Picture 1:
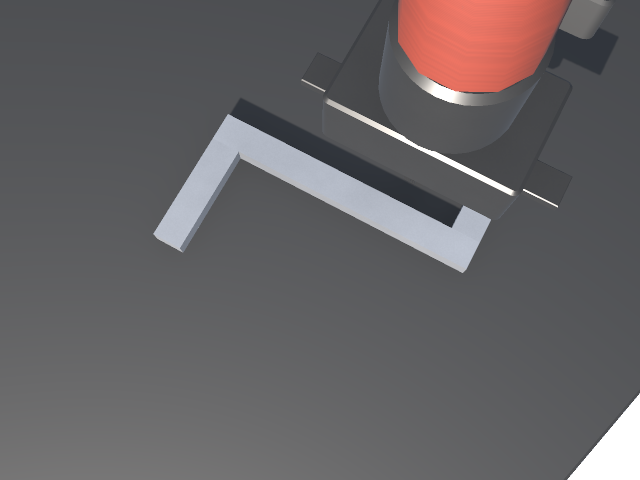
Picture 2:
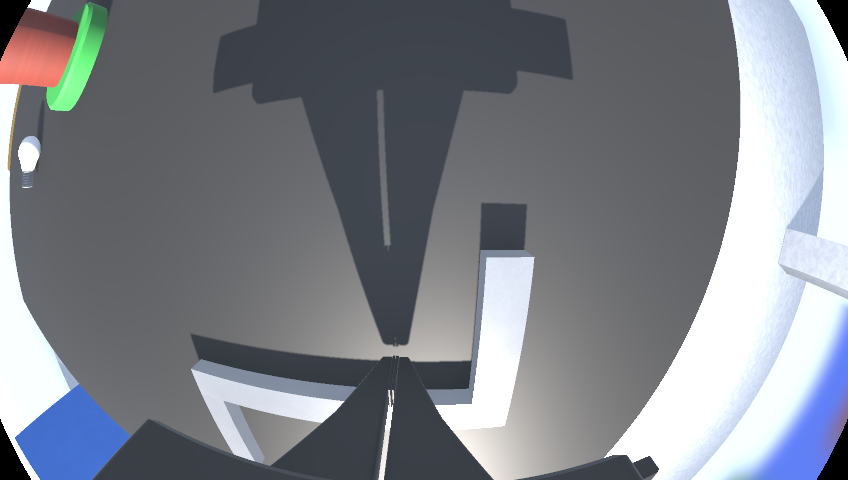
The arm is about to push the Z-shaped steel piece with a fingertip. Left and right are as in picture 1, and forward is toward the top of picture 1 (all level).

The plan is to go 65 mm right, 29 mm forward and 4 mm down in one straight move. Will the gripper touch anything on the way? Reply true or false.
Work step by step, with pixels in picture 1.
Path of the gripper's tip: [415, 177] to [525, 132]
Height above the table: 6 mm to 2 mm
After 40 mm, a finger hits the Z-shaped steel piece at [494, 147].
Answer: true
